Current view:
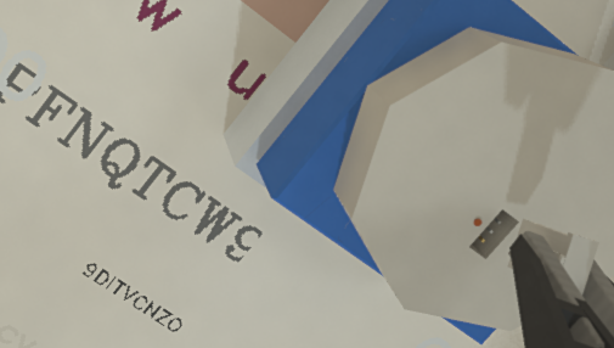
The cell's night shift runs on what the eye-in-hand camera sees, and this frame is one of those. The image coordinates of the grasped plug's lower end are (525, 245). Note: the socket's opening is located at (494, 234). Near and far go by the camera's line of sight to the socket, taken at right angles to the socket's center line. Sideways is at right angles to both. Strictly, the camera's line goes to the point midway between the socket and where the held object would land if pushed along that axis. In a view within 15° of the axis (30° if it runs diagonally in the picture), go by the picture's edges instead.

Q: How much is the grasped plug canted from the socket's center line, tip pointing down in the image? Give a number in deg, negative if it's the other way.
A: 10.2
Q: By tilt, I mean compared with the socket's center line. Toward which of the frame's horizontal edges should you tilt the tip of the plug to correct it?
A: Toward the top edge
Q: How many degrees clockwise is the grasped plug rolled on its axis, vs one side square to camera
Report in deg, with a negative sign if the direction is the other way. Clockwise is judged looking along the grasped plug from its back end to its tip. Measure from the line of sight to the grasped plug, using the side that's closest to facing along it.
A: -6.2
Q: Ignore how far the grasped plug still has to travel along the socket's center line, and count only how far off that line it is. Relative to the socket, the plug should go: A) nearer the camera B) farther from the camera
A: A
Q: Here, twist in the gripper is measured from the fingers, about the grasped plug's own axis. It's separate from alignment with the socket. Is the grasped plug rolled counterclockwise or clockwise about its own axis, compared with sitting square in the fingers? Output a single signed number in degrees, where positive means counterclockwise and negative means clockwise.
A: 2.8
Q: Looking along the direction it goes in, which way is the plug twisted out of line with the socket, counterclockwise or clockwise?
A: It's twisted 18.2° counterclockwise out of line.
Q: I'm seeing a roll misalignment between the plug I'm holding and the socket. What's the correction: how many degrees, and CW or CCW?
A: 18.2° CW
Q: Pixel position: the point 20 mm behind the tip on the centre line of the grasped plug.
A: (571, 266)
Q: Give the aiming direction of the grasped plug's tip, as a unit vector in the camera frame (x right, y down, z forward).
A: [-0.07, -0.02, 1.00]
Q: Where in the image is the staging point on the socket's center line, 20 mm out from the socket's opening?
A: (533, 274)
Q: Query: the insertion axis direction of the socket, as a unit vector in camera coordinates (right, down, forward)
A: [-0.06, -0.26, 0.96]
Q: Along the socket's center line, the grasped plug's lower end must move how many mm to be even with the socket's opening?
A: 6.9 mm
